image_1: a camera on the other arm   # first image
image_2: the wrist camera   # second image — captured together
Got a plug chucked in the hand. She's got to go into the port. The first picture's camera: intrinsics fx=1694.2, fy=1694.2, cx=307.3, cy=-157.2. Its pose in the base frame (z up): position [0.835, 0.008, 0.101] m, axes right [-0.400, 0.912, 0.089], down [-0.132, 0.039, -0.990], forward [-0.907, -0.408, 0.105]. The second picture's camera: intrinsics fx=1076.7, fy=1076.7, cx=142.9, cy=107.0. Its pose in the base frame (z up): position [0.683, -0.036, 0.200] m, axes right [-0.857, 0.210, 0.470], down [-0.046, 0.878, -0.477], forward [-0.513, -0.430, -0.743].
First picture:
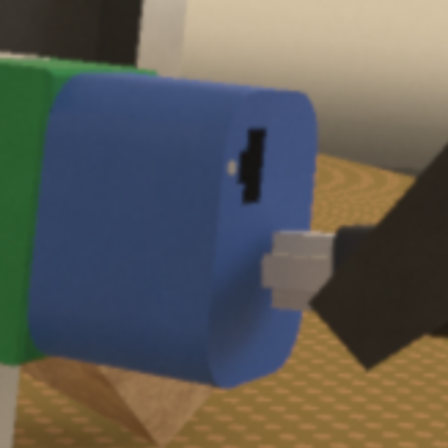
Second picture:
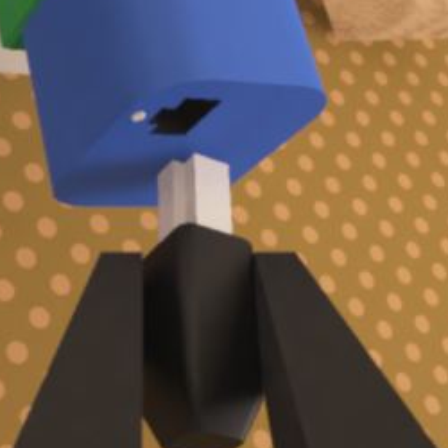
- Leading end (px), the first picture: [284, 269]
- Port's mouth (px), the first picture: [254, 165]
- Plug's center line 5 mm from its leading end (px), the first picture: [308, 270]
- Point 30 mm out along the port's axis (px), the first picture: [435, 189]
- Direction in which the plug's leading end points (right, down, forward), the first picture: [-0.76, 0.10, 0.64]
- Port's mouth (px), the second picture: [184, 117]
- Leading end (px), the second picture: [193, 175]
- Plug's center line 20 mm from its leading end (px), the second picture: [197, 278]
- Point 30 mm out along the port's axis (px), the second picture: [232, 303]
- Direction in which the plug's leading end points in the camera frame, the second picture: [0.00, -0.77, 0.63]
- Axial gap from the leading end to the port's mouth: 1.9 mm
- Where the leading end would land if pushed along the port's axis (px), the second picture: [190, 165]
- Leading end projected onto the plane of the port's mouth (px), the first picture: [274, 267]
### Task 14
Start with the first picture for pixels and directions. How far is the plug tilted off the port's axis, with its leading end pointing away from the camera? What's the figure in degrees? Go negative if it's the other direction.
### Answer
17.5
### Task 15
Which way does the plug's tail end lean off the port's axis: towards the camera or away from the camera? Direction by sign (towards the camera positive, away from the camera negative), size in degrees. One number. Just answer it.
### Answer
17.5
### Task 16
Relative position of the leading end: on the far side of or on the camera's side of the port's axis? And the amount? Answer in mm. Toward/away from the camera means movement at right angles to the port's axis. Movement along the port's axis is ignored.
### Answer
13.0 mm to the far side
